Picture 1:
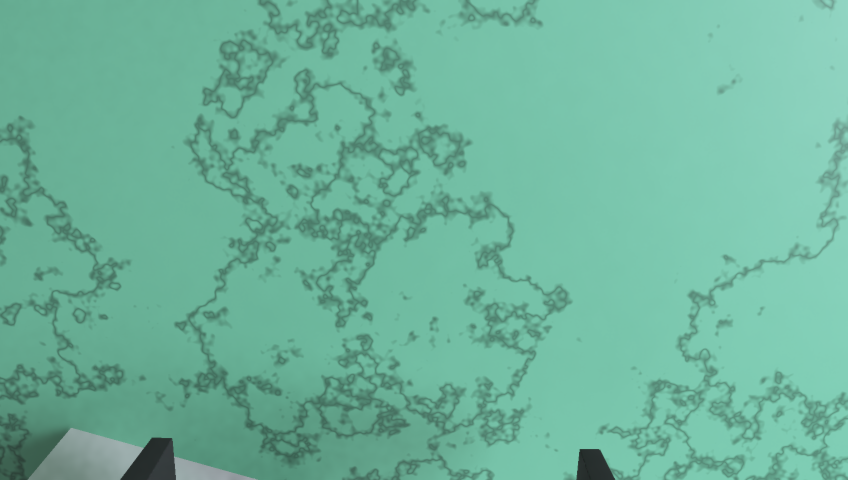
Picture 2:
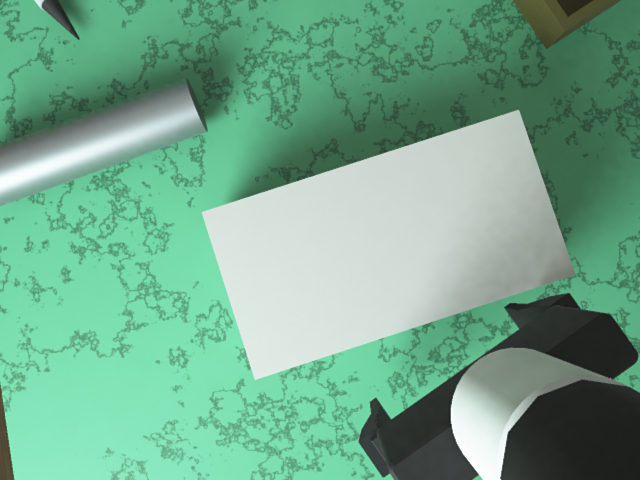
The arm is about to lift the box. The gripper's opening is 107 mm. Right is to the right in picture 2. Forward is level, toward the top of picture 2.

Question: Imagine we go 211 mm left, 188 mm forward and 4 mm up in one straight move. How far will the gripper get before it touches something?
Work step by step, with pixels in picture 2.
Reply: Path of the gripper's tip: (448, 363) to (141, 89)
Height above the table: 30 mm to 33 mm
After 9 mm, a finger hits the box at (521, 291).
Answer: About 9 mm
